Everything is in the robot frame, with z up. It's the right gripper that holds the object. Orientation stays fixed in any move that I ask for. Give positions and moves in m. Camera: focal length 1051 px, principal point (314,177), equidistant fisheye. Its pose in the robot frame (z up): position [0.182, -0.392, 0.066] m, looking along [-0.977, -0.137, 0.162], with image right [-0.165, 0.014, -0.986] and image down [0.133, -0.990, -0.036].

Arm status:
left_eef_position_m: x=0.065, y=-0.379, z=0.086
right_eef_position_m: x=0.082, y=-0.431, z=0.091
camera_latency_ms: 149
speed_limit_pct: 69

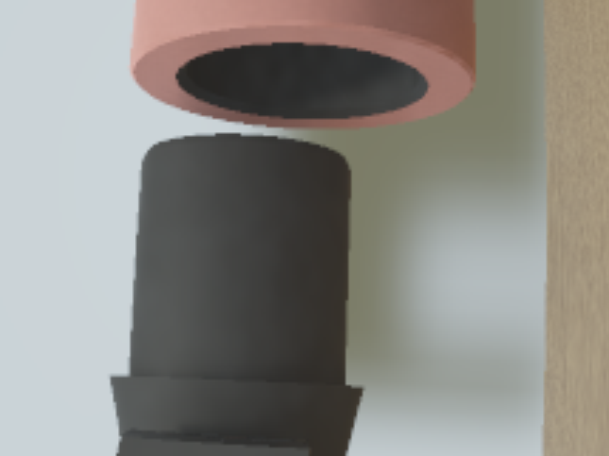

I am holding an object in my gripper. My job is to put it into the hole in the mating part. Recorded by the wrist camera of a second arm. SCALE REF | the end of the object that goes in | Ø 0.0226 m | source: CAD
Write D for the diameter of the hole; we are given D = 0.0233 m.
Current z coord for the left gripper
0.086 m
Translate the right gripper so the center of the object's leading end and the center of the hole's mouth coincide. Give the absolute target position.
x=0.089, y=-0.423, z=0.084
